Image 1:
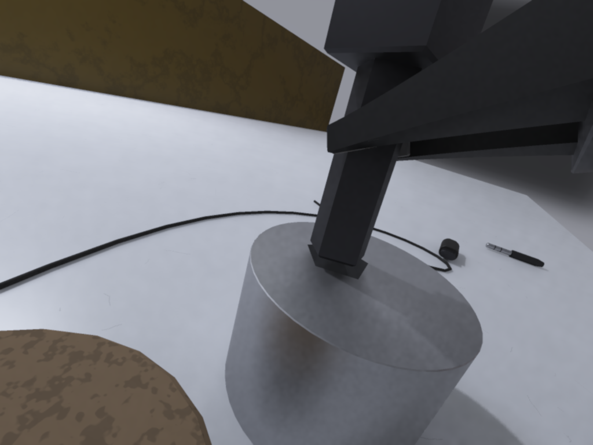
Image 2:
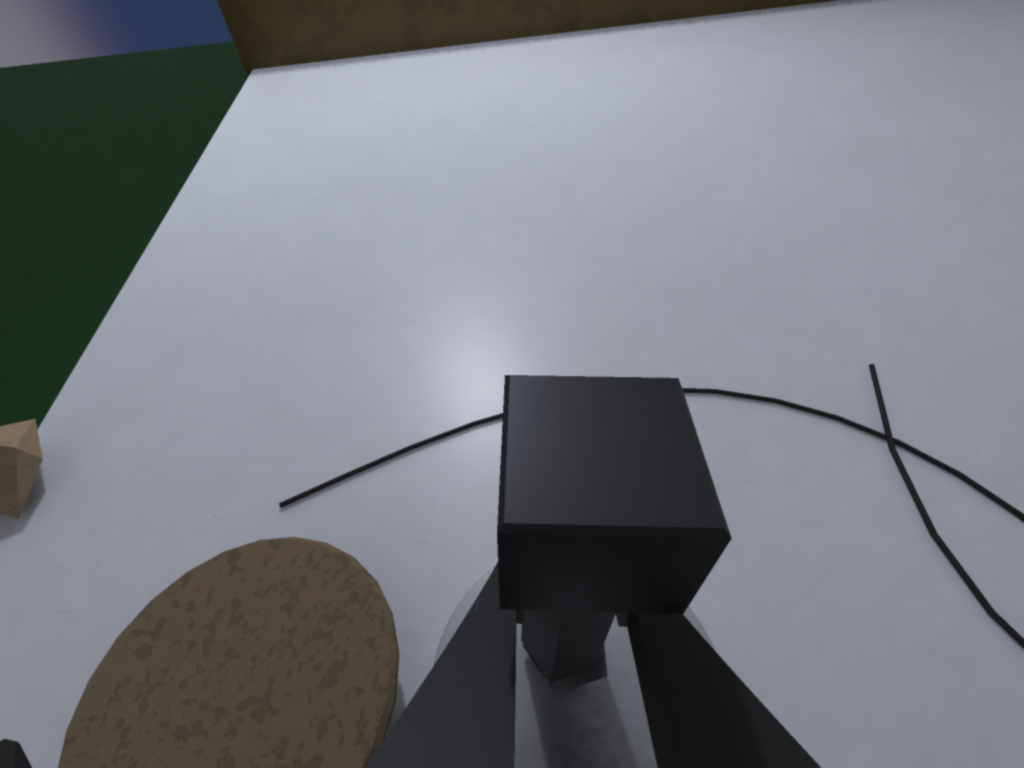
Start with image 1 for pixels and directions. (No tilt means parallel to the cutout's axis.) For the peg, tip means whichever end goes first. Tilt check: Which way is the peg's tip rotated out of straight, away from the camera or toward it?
The tip is rotated 5° toward the camera.
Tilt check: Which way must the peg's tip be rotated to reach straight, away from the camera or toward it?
The tip must be rotated 5° away from the camera.
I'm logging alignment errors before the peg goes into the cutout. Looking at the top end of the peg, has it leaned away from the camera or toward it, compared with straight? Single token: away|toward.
away
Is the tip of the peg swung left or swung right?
It's swung right.
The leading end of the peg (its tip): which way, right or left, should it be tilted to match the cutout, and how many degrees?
Left, 2°
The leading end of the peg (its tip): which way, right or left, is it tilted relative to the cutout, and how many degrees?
Right, 2°
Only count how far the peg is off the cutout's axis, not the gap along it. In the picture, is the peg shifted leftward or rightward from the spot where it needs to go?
It's shifted leftward.
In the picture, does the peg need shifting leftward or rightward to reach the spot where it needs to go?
It needs shifting rightward.
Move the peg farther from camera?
Yes
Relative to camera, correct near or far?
Far
